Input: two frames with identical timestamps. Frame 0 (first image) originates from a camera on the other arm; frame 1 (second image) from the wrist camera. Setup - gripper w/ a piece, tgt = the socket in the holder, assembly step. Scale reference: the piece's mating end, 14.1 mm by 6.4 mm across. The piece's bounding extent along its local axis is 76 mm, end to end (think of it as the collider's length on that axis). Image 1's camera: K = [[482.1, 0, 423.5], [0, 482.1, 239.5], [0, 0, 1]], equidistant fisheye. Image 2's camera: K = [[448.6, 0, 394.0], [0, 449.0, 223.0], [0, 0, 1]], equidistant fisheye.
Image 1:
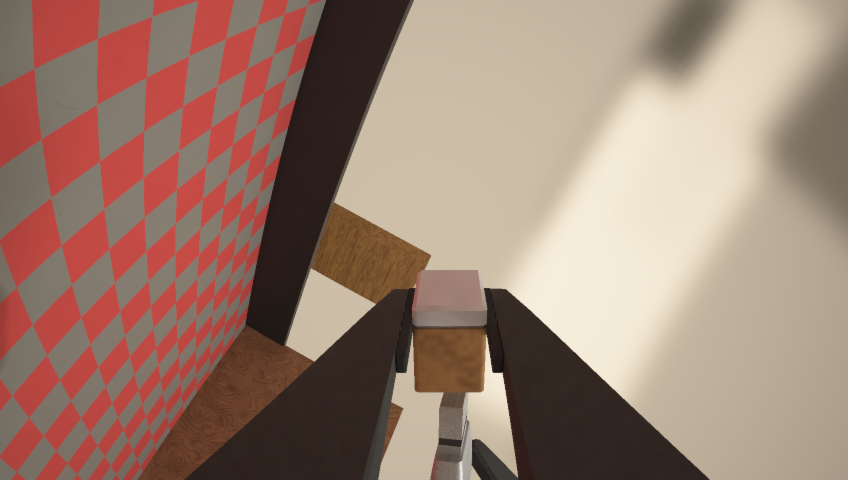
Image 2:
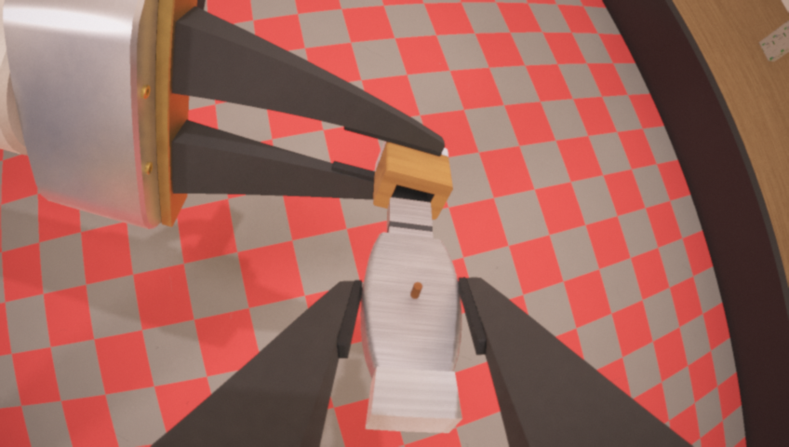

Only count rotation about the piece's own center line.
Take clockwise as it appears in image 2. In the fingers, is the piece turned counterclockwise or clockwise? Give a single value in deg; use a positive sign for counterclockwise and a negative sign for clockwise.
-12.4
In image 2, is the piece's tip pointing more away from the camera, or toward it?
Away
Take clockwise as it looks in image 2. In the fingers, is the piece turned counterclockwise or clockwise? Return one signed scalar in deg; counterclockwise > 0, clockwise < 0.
-12.4
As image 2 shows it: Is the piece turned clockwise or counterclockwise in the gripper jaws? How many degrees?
12.4 degrees clockwise
